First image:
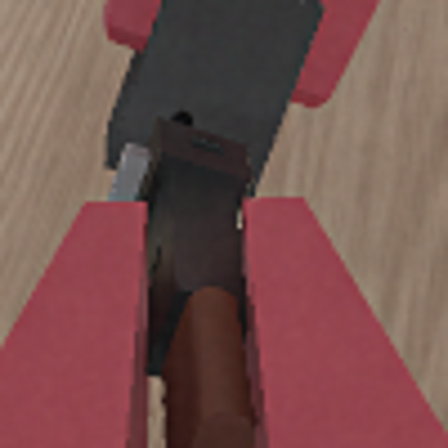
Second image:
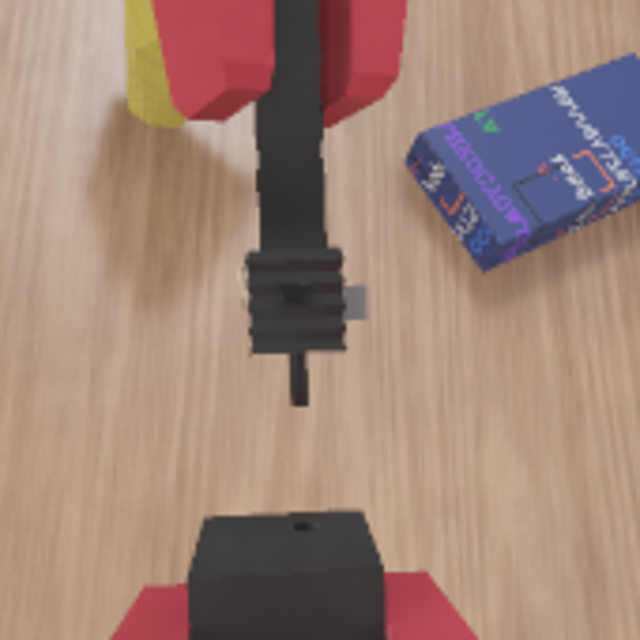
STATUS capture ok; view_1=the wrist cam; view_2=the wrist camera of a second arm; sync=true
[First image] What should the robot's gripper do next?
It's lined up and straight, so guide it straight in.
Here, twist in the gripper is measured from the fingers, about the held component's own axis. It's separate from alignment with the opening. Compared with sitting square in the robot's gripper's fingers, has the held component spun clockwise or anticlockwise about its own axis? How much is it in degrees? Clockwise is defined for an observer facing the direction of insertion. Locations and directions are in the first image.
Hard to tell from this view: somewhere between 30° clockwise and 2° anticlockwise. A closer look or another angle would help.
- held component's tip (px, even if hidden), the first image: (182, 163)
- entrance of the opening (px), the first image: (179, 129)
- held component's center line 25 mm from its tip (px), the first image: (192, 261)
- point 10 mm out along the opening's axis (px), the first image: (182, 158)
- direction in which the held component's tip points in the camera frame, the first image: [-0.12, -0.20, 0.97]
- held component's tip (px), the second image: (299, 405)
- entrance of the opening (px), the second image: (304, 525)
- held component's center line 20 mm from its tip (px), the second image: (290, 191)
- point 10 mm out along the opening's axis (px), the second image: (300, 422)
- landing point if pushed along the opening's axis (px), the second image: (305, 525)
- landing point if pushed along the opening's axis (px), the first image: (179, 129)
